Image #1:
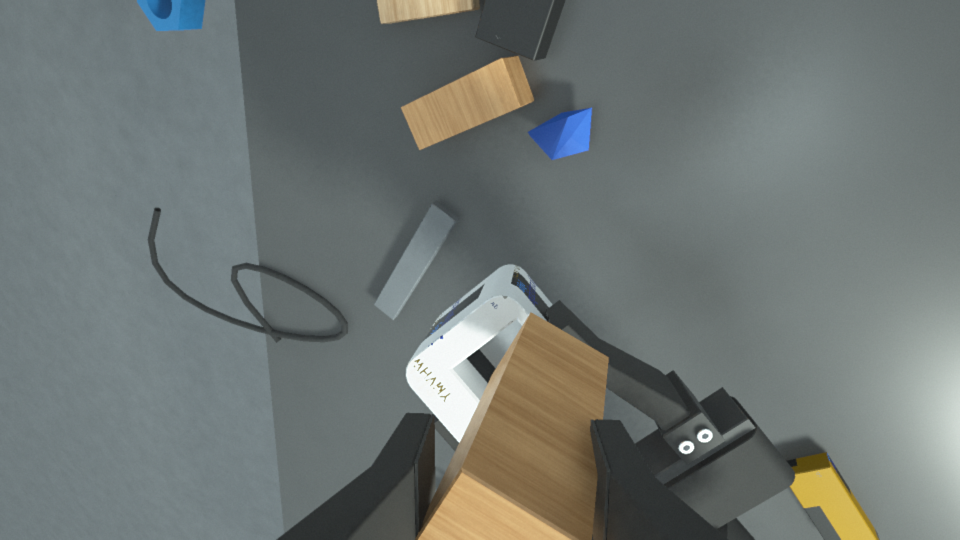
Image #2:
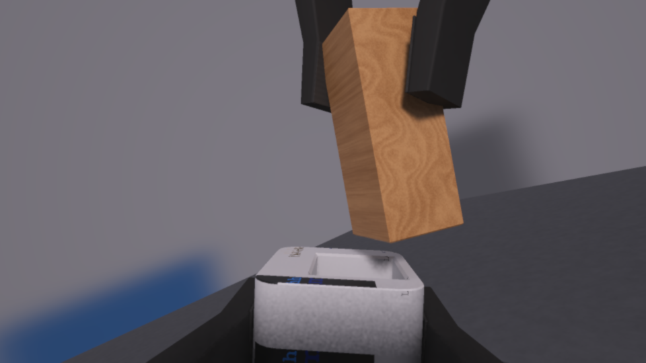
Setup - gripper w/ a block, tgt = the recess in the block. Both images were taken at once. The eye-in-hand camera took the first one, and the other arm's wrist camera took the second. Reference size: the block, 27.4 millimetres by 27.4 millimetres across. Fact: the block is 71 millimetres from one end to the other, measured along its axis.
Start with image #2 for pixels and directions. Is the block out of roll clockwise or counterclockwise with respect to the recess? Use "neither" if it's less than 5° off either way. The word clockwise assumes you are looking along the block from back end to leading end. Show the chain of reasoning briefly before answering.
Across its leading end, its midline runs from (371, 238) to (436, 222)
Matched to the recess, that would run from (367, 236) to (442, 223)
So it's rolled about 22° counterclockwise
Final answer: counterclockwise

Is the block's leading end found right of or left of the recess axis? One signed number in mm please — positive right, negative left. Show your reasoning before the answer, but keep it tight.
Leading end at (404, 230), recess at (356, 264)
Gap along the axis ≈ 12.9 mm
Pushed straight in, it lands at (403, 267)
Its miss has a component of 46.8 px right
Scale that way ≈ 2.9 px/mm
Offset = 46.8 / 2.9 = 16.1 mm
Final answer: 16.1

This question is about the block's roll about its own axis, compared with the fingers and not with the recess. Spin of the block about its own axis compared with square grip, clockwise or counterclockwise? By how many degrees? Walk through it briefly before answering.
Across its leading end, its midline runs from (371, 238) to (436, 222)
Square in the fingers, that would run from (383, 239) to (422, 222)
So it's rolled about 27° clockwise
Final answer: clockwise, 27°

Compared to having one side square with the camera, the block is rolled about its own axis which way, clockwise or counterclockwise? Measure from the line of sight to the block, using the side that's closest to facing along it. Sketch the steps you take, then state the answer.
Across its leading end, its midline runs from (371, 238) to (436, 222)
Square to the camera, that would run from (367, 235) to (443, 224)
So it's rolled about 31° counterclockwise
Final answer: counterclockwise

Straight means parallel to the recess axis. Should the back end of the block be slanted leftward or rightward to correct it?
It should be slanted rightward.

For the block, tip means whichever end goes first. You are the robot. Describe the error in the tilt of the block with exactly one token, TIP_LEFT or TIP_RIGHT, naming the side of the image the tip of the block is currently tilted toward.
TIP_RIGHT
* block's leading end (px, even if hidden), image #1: (548, 365)
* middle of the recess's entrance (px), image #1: (510, 377)
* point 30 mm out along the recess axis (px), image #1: (504, 418)
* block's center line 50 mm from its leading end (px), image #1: (515, 474)
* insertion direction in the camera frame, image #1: [0.11, -0.21, 0.97]
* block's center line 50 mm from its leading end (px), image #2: (379, 88)
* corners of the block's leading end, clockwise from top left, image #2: (355, 235), (415, 220), (461, 224), (390, 243)
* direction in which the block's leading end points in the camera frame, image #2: [0.18, 0.98, 0.00]
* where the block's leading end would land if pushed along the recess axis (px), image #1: (547, 351)

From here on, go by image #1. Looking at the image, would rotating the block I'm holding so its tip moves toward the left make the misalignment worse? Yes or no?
No

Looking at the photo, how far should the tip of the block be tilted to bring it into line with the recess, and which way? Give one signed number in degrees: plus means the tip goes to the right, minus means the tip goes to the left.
-9°

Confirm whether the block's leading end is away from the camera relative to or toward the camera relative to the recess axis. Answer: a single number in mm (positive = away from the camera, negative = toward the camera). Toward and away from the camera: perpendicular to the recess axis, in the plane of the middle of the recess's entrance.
-10.6

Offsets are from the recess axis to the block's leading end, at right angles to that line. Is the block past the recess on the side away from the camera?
No
